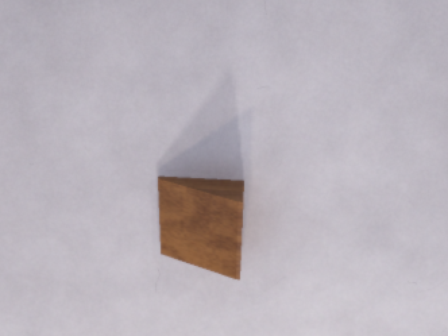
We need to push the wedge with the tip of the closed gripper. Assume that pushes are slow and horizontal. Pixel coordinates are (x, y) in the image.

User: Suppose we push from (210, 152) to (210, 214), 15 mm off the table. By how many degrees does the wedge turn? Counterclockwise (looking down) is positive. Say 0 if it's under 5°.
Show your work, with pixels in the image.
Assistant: In the image, it goes mostly down.
The center of mass is at (211, 225). Projected to the push's height, it's at (210, 231).
The push's line passes through the center of mass.
Pushing down, through the center of mass, slides it with almost no turn.
Answer: 0
